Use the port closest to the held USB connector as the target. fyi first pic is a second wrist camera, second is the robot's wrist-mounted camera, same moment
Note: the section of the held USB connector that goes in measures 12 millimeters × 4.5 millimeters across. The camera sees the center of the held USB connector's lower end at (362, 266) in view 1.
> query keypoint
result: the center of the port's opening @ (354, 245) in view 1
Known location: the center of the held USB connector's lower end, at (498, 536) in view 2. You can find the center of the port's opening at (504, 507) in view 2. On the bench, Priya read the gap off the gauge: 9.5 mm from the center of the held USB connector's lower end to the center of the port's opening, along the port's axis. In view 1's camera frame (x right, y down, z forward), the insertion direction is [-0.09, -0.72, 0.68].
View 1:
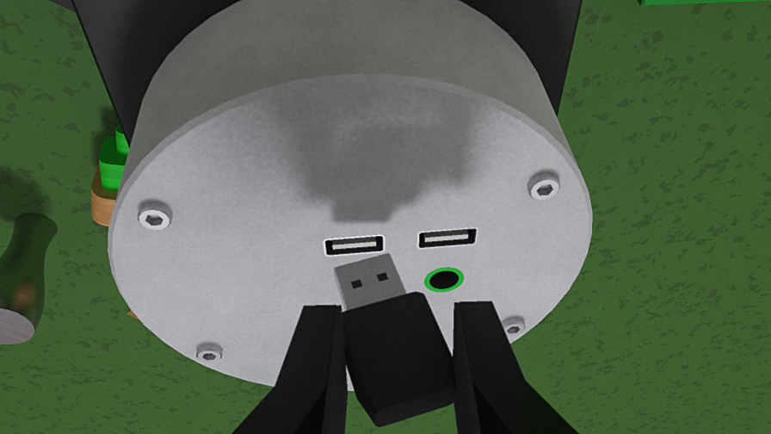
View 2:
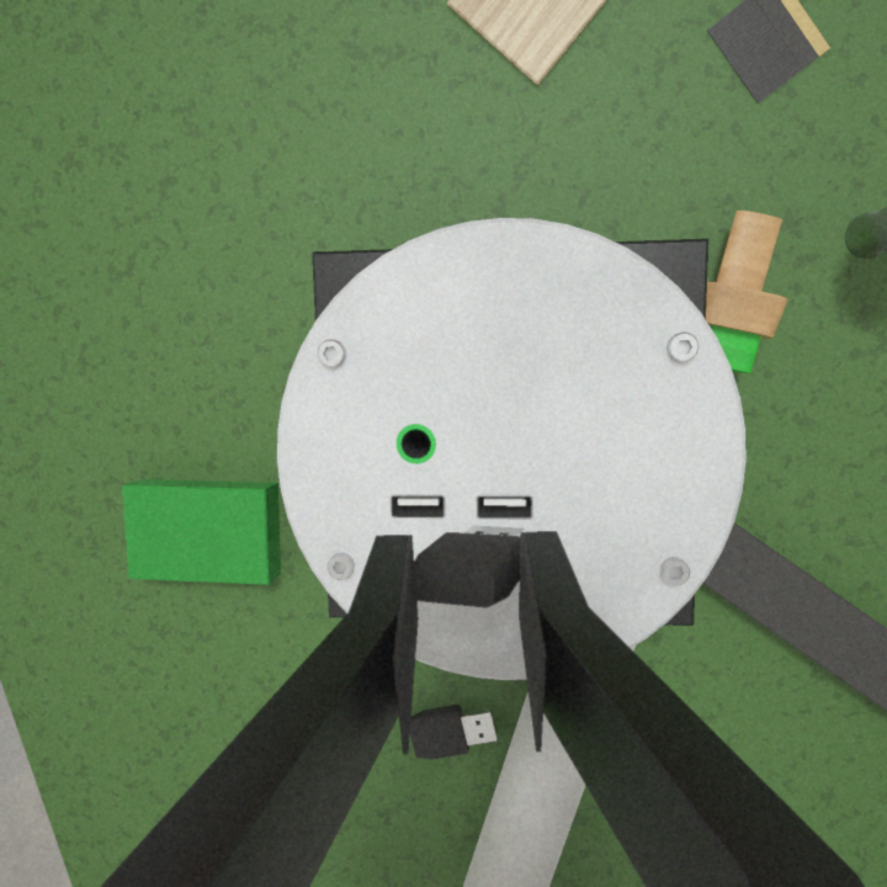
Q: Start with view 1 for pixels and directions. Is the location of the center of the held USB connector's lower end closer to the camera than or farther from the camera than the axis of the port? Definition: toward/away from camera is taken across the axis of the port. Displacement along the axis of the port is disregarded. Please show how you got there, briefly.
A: View 1: tip at (362, 266), port at (354, 245)
View 2: tip at (498, 536), port at (504, 507)
Let g be the gap along the axis, d the offset away from view 1's camera, and s the offset to the right in view 1
s ≈ 1.2 mm
In view 1 it looks 4.3 mm out along the axis: 0.76 g + 0.66 d = 4.3
In view 2 it looks 6.5 mm out along the axis: 0.23 g - 0.97 d + 0.07 s = 6.5
Solving: g = 9.5 mm, d = -4.4 mm
So: closer
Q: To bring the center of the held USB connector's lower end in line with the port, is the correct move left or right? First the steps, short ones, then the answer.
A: Tip at (362, 266), port at (354, 245)
Gap along the axis ≈ 9.5 mm
Pushed straight in, it lands at (359, 231)
Its miss has a component of 5.7 px right
Scale that way ≈ 4.62 px/mm
Offset = 5.7 / 4.62 = 1.2 mm
So: left
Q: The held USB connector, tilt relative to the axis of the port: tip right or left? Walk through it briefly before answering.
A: Tip at (362, 266)
30 mm back along its center line: (410, 393)
If it were straight, that would be at (373, 400)
The difference has a component of 37.8 px right
At about 5.75 px/mm, that's 37.8 / 5.75 = 6.6 mm
Its tail end leans asin(6.6 / 30) = 13° that way, so its tip points left
So: left
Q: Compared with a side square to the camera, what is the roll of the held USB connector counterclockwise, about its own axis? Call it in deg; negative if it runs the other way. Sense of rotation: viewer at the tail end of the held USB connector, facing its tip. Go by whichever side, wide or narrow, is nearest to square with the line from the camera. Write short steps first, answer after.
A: Across its tip, its midline runs from (333, 273) to (389, 258)
Square to the camera, that would run from (334, 276) to (389, 255)
So it's rolled about 10° clockwise
So: -10
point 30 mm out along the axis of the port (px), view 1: (363, 365)
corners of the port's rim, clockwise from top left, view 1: (324, 240), (383, 235), (383, 250), (326, 255)
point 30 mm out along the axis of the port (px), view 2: (502, 543)
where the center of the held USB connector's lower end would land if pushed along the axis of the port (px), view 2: (499, 525)
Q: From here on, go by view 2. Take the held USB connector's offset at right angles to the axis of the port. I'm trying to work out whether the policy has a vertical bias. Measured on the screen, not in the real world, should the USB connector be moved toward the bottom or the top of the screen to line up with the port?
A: Top
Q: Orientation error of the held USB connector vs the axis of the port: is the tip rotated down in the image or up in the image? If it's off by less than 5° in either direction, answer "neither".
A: neither
